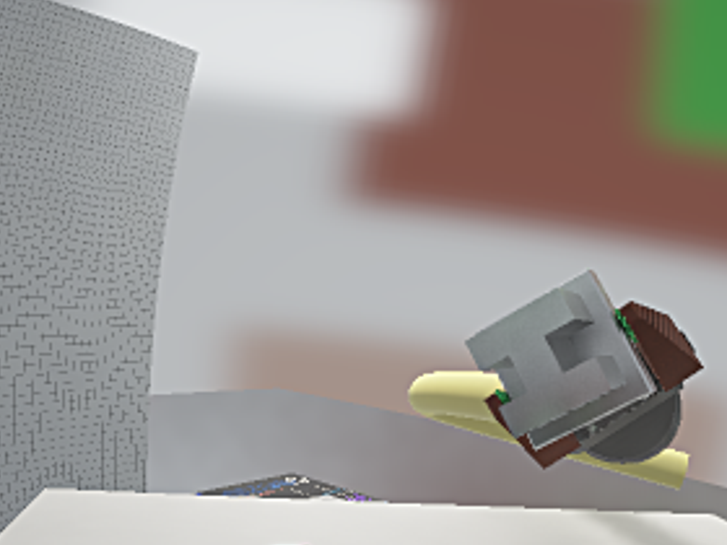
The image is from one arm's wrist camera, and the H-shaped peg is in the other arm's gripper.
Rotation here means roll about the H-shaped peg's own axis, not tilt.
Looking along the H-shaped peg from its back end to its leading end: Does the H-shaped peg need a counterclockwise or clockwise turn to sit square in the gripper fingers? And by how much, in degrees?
clockwise, 6°
